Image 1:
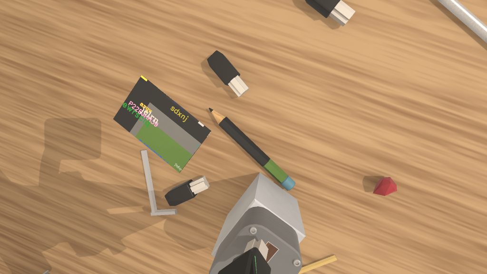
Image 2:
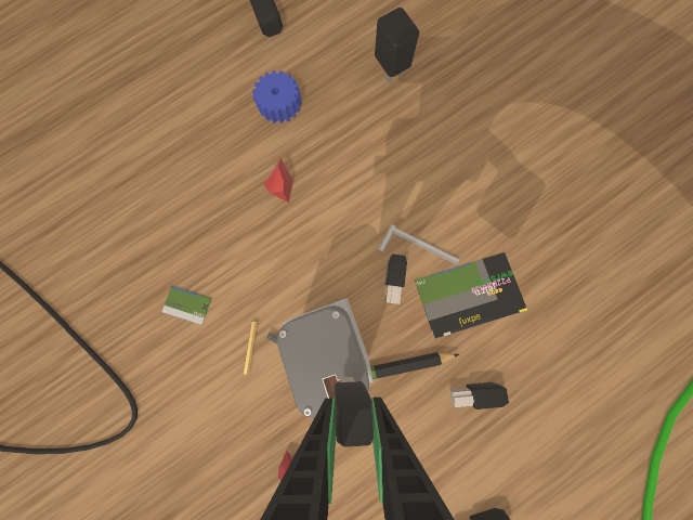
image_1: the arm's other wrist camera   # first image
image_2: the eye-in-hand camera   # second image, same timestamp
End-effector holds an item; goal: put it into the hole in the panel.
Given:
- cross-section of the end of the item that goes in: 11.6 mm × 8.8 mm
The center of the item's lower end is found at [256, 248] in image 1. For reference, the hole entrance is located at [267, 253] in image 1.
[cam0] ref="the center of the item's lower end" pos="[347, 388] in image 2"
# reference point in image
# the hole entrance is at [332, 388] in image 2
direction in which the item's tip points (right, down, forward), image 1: [0.22, -0.07, 0.97]
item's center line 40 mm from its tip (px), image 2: [355, 424]
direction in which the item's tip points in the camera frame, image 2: [-0.08, 0.17, 0.98]
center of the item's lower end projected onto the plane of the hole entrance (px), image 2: [347, 385]
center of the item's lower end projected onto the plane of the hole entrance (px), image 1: [257, 243]

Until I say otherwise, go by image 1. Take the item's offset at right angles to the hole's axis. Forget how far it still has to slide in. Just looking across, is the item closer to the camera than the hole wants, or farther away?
closer

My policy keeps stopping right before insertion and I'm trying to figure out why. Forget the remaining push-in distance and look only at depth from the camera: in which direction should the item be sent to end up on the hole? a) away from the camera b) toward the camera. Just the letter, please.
a

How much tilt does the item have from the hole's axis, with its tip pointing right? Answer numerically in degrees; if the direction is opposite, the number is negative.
5.7

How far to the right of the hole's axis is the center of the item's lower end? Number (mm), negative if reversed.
-6.1

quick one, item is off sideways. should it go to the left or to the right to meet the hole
to the right

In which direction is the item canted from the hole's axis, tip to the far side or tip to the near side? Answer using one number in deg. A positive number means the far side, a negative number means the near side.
3.6

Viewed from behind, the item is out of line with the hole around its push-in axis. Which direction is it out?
Clockwise

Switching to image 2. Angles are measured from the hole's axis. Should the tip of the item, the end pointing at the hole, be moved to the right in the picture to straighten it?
Yes

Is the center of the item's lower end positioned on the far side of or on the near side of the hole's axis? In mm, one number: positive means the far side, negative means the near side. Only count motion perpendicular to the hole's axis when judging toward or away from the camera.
-2.8
